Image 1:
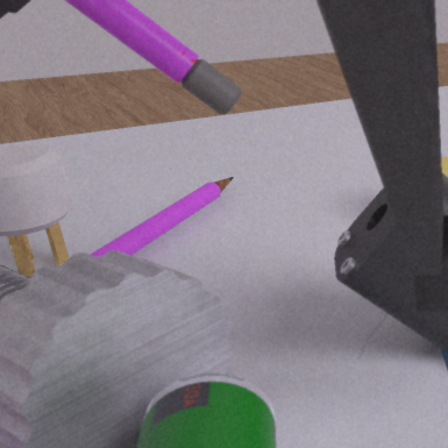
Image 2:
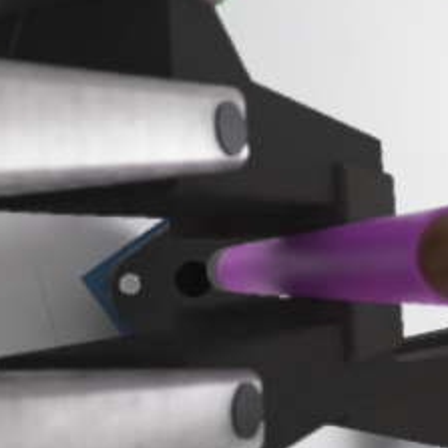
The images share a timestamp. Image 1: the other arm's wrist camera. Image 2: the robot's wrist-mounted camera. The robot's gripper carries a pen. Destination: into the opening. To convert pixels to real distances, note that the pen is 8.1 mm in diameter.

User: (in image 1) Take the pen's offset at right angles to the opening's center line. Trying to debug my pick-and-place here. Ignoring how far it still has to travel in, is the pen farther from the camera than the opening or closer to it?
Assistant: Farther

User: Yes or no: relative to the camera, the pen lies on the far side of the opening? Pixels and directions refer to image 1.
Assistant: Yes

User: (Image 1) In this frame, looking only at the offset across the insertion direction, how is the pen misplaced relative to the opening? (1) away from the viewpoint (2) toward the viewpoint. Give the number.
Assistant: 1

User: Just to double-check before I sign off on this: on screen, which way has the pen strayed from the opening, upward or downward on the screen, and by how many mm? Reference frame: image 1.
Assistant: Upward, 1 mm

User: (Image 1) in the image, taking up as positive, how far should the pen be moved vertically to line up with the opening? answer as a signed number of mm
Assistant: -1 mm

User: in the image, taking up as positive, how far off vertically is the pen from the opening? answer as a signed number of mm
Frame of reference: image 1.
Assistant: +1 mm
